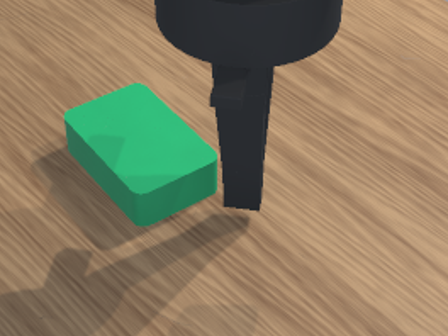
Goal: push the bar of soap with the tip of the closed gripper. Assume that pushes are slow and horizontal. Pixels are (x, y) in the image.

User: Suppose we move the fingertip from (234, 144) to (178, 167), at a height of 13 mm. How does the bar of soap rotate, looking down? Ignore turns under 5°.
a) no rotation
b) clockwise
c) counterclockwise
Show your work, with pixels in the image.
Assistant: In the image, it goes mostly left.
The center of mass is at (140, 151).
The push's line passes below the center of mass.
Pushing left, below the center of mass, turns it clockwise.
Answer: b
